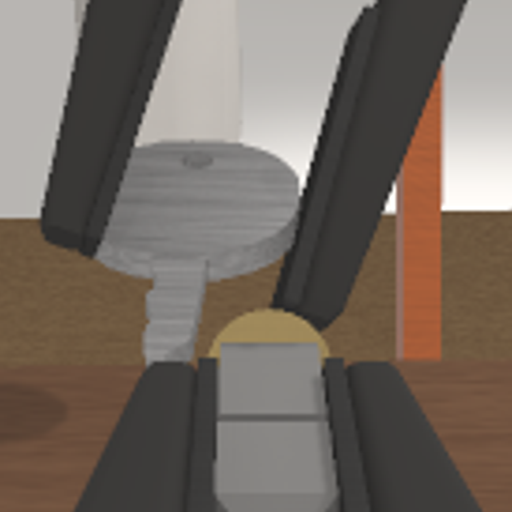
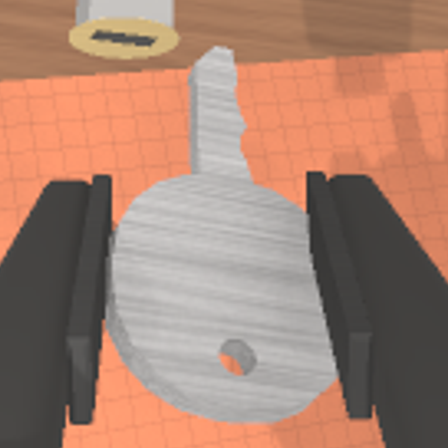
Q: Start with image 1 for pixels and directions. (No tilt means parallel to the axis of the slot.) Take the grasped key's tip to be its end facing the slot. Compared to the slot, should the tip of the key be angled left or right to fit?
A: Right.
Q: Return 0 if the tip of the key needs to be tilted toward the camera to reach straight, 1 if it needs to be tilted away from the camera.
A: 0
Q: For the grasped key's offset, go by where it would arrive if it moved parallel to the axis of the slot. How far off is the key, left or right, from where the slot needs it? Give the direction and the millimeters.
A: 11.8 mm left
